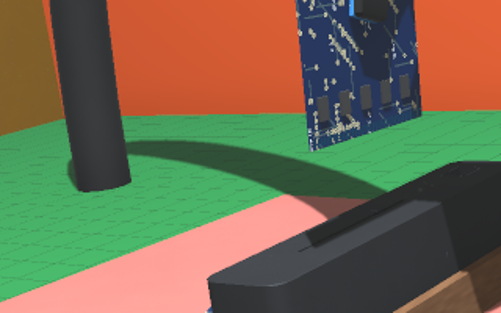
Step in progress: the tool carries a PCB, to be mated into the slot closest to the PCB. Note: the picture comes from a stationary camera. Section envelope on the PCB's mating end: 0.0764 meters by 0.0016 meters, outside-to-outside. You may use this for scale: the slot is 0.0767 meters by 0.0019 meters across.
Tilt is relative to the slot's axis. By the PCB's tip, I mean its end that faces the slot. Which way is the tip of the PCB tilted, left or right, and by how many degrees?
Left, 3 degrees

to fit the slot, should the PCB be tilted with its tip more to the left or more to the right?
right

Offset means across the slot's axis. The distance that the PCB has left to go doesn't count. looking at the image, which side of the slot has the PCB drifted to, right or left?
right

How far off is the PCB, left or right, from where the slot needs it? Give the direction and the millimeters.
10.8 mm right

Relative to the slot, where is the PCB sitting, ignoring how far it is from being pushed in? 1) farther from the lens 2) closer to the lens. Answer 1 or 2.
2

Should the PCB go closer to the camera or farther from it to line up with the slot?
Farther

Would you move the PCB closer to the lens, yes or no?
No
